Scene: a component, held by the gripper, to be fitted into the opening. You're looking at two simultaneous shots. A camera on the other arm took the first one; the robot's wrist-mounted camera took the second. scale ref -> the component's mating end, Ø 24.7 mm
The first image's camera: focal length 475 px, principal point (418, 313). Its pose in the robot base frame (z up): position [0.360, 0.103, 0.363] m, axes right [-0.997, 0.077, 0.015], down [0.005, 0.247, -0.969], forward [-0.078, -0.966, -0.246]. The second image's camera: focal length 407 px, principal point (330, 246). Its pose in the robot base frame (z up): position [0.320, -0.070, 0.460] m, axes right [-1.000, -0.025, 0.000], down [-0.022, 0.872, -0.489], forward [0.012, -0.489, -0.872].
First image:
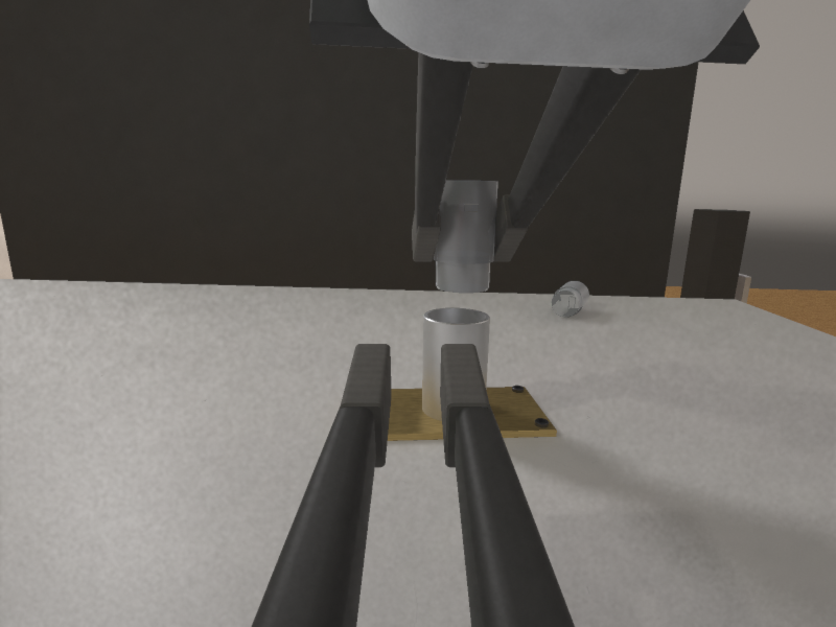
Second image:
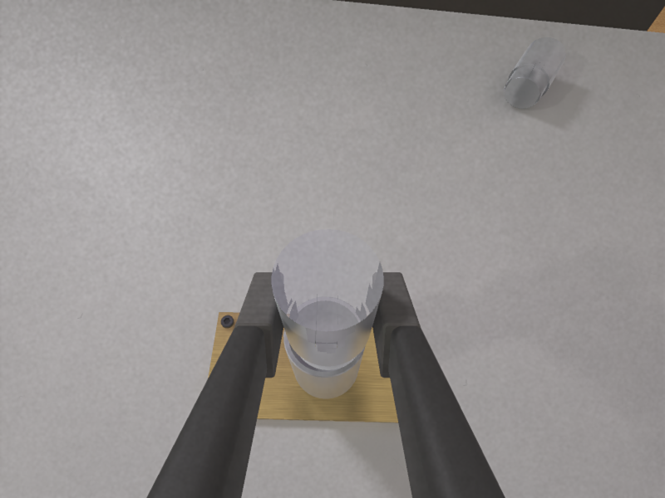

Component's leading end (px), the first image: (462, 287)
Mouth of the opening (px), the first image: (456, 315)
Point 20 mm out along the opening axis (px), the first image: (458, 274)
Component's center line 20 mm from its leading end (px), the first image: (463, 244)
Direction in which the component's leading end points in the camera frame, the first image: [-0.01, 0.97, 0.25]
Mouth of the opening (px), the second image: (325, 334)
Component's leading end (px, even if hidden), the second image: (328, 334)
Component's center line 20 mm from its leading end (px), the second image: (328, 315)
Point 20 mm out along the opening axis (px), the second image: (324, 317)
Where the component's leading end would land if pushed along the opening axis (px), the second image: (328, 346)
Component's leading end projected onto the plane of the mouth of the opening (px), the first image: (461, 317)

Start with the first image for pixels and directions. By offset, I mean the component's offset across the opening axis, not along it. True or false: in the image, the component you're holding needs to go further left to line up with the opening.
True

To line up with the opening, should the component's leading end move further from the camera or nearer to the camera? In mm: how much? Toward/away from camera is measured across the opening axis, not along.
Further, 4 mm

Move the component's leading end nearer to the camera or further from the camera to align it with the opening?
Further

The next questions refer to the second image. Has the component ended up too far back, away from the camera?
No

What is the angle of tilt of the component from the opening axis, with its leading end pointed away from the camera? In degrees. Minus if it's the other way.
0
